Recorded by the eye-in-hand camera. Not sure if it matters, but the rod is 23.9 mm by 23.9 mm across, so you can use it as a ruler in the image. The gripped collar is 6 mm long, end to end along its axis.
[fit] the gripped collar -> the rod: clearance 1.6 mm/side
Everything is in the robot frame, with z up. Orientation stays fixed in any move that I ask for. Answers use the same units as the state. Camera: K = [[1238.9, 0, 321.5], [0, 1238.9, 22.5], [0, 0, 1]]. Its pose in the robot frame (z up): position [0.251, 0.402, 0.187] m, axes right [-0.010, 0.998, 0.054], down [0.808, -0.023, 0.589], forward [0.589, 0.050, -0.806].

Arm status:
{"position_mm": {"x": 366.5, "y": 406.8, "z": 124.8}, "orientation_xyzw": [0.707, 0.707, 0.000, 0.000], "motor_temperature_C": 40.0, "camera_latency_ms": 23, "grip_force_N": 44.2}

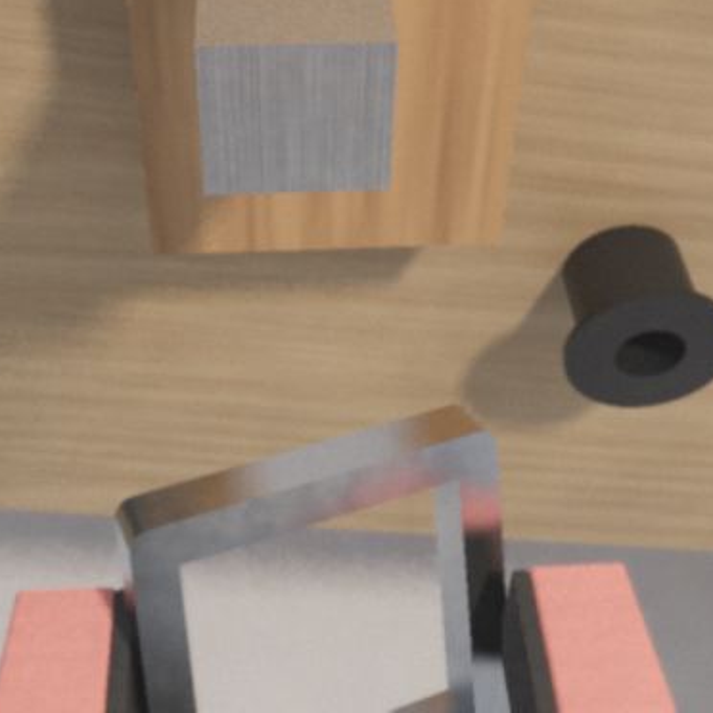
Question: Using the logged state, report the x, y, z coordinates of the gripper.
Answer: {"x": 366.5, "y": 406.8, "z": 124.8}
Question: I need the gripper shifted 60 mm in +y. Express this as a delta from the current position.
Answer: {"x": 0.0, "y": 60.0, "z": 0.0}
